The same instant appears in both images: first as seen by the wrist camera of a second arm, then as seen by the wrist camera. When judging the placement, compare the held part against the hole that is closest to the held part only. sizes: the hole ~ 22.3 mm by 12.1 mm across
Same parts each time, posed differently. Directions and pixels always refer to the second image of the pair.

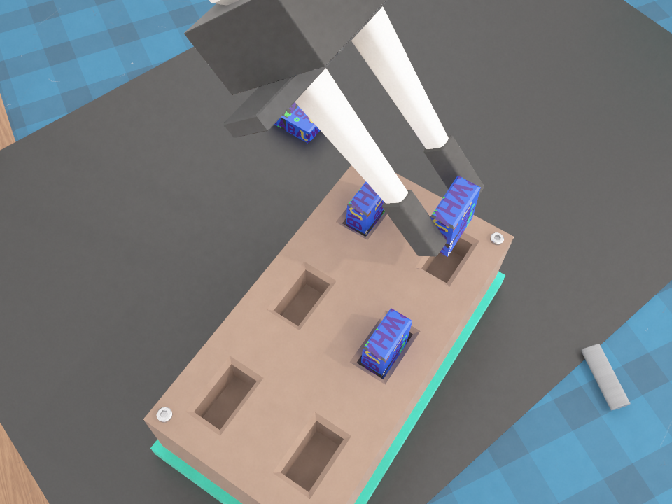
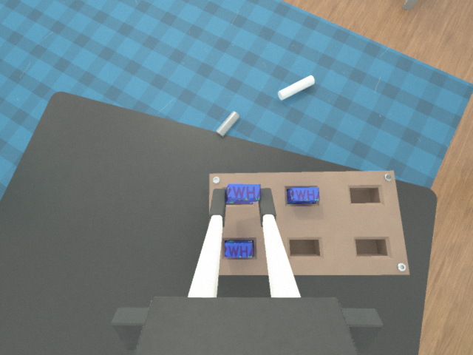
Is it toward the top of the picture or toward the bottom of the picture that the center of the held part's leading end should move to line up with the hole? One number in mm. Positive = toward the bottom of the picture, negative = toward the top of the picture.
-1.9
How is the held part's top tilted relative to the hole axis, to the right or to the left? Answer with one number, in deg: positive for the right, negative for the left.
+8
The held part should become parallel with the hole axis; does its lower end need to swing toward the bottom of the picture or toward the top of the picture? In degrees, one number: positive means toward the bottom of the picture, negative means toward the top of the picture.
0
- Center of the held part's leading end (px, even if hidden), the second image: [239, 196]
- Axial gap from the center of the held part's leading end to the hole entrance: 16.6 mm

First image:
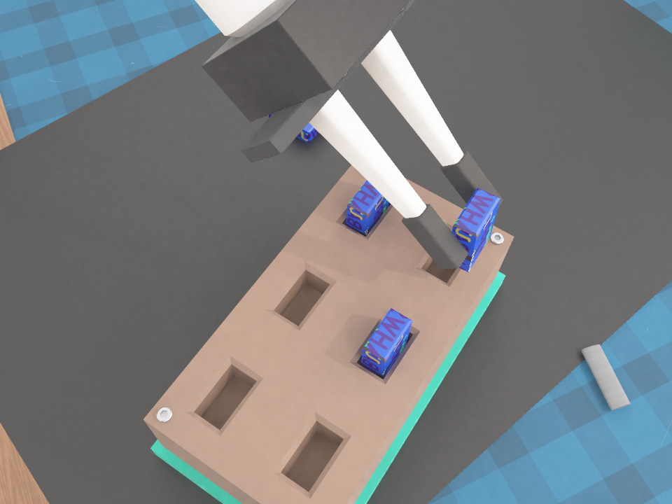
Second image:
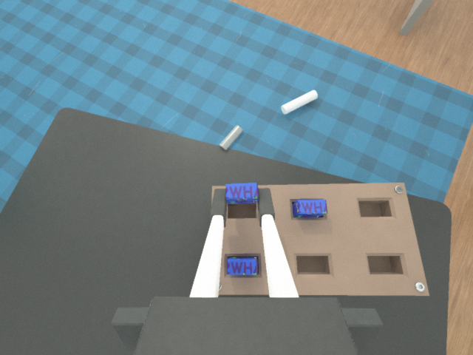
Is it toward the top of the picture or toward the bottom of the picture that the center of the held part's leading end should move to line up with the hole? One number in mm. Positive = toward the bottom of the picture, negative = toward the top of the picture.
+7.6
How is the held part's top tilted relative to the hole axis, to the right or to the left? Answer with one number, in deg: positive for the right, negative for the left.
+1
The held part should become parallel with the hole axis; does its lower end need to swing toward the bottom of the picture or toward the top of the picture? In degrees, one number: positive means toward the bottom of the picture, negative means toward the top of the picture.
+4
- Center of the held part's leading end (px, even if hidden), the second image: [242, 197]
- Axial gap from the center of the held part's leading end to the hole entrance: 11.7 mm

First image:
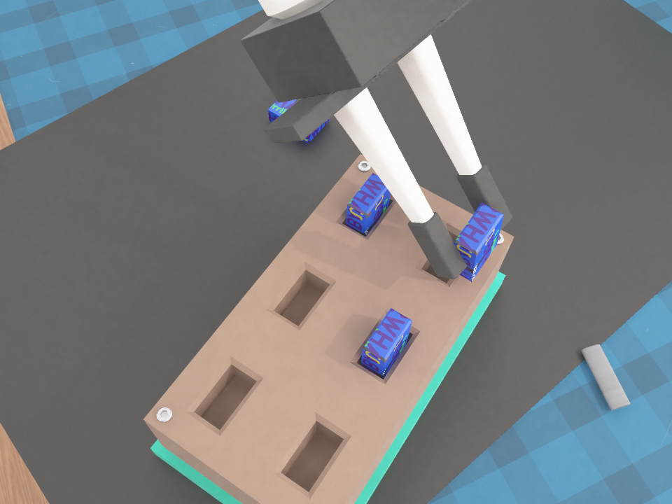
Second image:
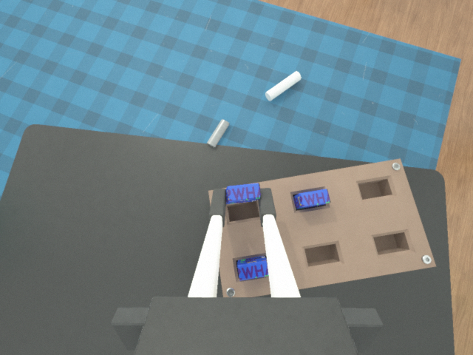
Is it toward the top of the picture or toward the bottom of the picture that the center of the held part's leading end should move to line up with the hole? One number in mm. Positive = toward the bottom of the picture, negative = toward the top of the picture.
+10.1
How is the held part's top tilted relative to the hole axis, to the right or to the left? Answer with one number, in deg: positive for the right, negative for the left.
+8
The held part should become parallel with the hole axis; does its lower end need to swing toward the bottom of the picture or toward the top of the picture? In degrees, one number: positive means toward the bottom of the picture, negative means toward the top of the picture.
+2
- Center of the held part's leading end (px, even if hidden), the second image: [239, 196]
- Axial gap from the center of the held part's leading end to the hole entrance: 5.3 mm

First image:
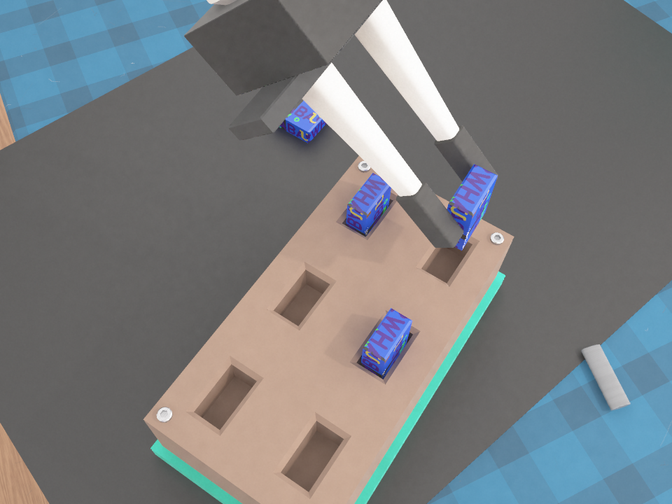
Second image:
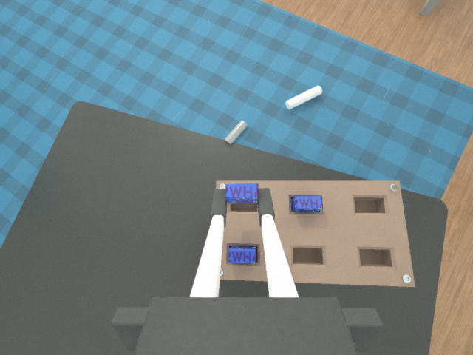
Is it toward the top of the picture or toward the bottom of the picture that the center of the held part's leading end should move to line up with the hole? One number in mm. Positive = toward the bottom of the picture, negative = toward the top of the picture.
+2.2
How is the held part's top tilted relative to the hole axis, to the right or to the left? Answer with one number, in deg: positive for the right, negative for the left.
+3
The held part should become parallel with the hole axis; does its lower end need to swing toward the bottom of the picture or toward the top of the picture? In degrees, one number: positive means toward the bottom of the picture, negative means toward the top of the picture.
0
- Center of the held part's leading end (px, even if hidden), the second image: [242, 197]
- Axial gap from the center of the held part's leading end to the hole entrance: 23.4 mm

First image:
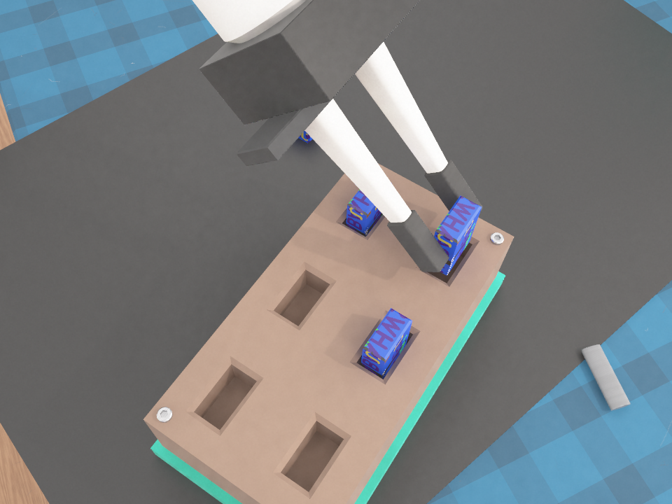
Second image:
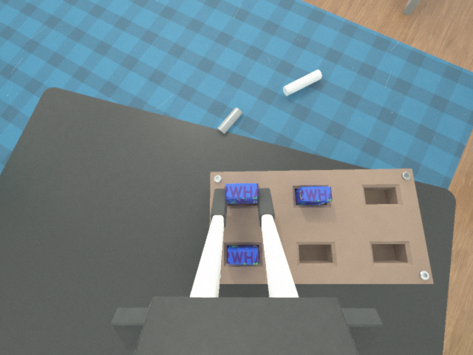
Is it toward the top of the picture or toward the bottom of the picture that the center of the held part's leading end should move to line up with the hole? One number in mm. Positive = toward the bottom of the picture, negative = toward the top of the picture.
0.0
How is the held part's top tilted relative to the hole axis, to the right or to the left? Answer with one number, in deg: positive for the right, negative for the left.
0
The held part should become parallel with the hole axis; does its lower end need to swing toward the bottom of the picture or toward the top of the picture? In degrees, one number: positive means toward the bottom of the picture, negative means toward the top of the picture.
0
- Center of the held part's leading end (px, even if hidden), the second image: [242, 197]
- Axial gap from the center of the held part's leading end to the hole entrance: 0.6 mm
